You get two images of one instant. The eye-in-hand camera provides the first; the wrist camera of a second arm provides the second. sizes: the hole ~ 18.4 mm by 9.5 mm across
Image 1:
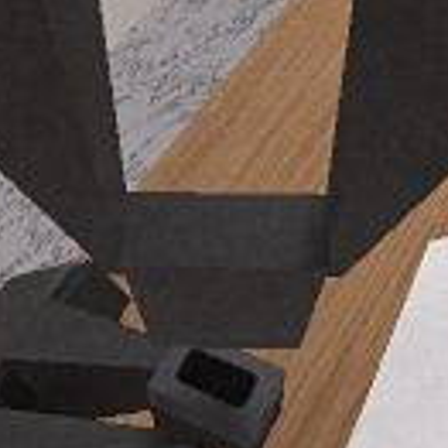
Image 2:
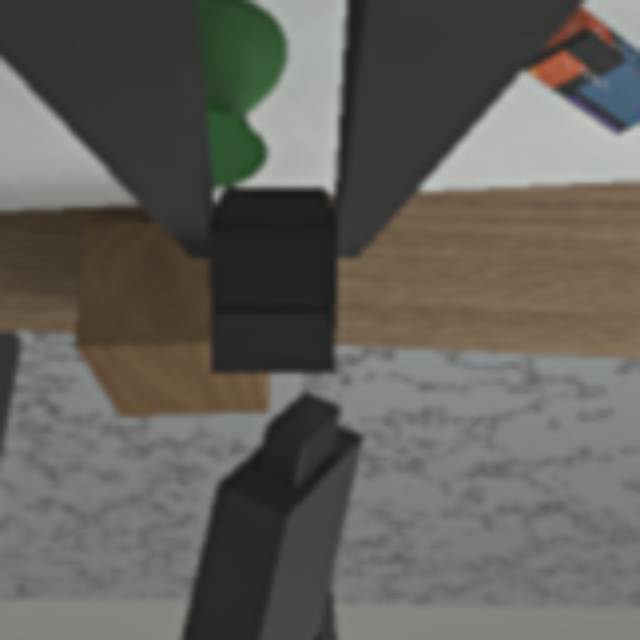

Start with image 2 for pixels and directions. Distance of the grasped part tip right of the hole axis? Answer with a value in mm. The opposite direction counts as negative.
5
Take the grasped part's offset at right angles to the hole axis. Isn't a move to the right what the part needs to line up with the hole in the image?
No
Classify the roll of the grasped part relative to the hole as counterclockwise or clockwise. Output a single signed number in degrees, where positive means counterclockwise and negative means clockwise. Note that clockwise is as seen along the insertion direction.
26
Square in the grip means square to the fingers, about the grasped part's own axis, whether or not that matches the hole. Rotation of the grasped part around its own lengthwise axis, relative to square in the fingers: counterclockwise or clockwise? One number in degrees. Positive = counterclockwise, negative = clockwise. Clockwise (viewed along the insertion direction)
0
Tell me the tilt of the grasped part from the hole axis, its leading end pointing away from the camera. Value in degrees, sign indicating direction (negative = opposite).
-6
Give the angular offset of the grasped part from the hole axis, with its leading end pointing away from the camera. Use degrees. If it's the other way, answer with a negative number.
-6
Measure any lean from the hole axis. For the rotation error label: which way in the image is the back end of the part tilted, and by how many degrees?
Left, 11°
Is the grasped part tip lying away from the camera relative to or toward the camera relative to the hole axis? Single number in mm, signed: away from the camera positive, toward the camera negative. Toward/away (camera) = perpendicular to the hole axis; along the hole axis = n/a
0
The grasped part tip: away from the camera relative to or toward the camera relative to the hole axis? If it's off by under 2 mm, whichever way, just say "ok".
ok
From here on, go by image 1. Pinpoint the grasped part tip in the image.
(226,332)
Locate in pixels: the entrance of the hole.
(216,377)
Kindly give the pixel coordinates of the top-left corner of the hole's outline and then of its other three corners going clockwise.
(192,348), (258,377), (241,408), (174,378)
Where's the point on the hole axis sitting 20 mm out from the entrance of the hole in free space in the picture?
(215,335)
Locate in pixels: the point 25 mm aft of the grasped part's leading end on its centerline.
(226,294)
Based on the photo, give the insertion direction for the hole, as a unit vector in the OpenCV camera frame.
[0.01, 0.58, 0.81]
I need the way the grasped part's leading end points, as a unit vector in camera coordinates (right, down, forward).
[0.00, 0.39, 0.92]
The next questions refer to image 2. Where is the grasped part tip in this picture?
(305,415)
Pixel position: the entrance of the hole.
(274,341)
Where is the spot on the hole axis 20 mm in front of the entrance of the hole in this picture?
(275,448)
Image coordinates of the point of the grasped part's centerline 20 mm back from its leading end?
(283,510)
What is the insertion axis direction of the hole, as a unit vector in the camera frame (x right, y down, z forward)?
[0.00, -0.96, -0.27]
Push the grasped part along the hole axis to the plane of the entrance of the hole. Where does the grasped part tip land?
(305,341)
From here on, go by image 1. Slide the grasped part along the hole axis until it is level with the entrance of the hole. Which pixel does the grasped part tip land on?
(226,361)
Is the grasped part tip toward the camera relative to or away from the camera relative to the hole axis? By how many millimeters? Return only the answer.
away, 5 mm
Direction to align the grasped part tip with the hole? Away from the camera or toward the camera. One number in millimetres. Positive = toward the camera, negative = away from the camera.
5
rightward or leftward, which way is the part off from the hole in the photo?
rightward
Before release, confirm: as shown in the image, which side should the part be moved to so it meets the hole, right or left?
Left
